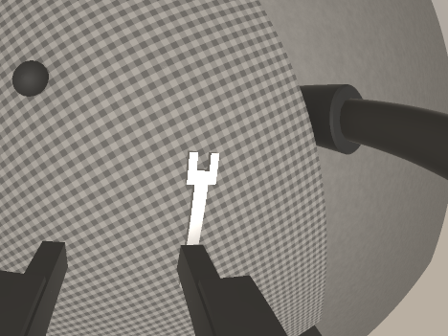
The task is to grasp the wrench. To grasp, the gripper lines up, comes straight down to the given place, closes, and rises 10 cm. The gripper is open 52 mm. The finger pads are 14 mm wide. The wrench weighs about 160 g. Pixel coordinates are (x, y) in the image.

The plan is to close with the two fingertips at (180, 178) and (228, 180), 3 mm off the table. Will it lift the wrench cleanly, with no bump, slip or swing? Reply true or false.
true
